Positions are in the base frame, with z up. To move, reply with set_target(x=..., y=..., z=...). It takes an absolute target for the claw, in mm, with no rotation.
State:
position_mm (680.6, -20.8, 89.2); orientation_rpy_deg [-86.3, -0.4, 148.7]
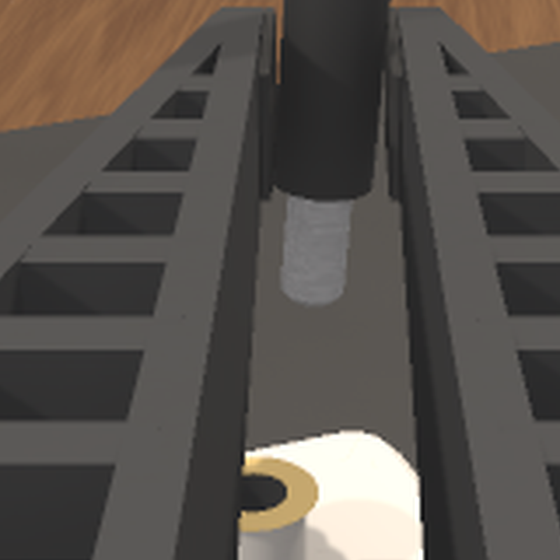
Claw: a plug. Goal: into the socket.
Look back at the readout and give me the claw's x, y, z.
(680.6, -20.8, 89.2)

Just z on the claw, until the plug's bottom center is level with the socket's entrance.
set_target(x=680.6, y=-20.8, z=76.7)
